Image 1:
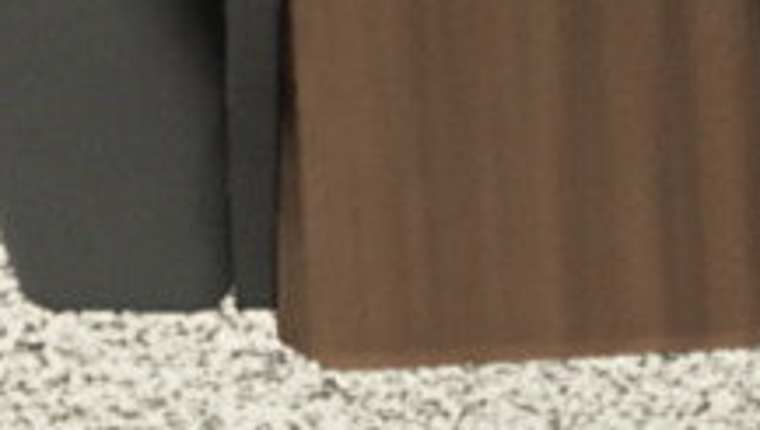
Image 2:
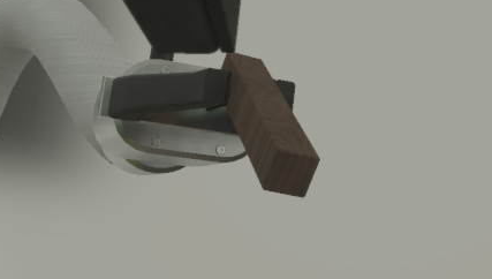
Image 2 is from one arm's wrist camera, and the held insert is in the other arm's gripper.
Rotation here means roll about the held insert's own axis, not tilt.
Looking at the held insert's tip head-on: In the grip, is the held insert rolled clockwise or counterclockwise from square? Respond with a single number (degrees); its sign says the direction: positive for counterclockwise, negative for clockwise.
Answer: -4
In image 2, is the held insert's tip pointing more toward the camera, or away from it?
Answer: toward
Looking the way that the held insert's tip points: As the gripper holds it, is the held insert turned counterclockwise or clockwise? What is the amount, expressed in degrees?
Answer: 4 degrees counterclockwise
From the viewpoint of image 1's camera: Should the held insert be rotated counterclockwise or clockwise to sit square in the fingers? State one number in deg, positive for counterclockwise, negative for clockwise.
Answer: -4
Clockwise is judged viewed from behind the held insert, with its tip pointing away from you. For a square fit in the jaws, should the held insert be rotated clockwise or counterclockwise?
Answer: clockwise
